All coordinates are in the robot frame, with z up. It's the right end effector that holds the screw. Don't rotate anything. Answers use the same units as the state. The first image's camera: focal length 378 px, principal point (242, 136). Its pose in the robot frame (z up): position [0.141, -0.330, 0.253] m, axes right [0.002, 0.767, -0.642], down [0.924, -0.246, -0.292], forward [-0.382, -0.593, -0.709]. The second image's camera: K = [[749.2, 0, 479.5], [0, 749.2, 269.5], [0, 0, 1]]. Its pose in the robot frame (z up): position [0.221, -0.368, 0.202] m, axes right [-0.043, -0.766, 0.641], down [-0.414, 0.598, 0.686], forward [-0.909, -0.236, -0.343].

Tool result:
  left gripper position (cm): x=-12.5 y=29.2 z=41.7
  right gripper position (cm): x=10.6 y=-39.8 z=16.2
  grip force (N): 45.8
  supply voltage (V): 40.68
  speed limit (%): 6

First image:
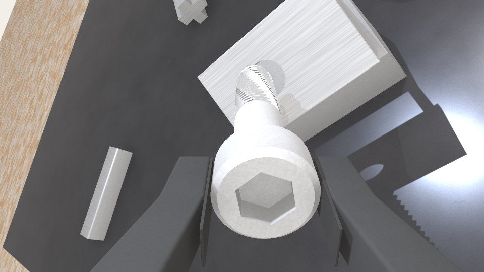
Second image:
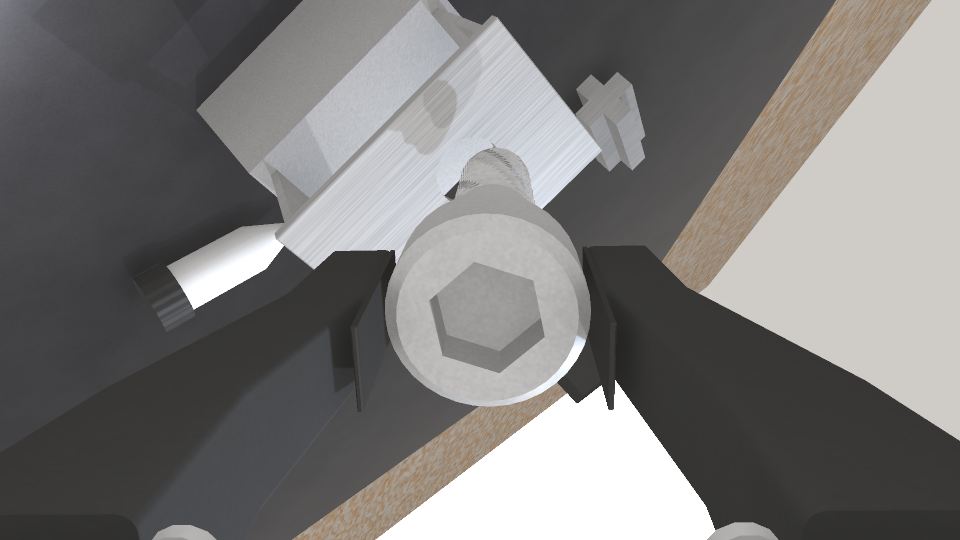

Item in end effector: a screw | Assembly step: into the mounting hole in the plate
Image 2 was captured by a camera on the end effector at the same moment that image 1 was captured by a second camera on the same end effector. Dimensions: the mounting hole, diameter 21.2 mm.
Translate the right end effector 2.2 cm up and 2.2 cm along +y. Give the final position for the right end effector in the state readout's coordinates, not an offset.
x=10.6 y=-37.6 z=18.4
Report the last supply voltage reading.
40.68 V
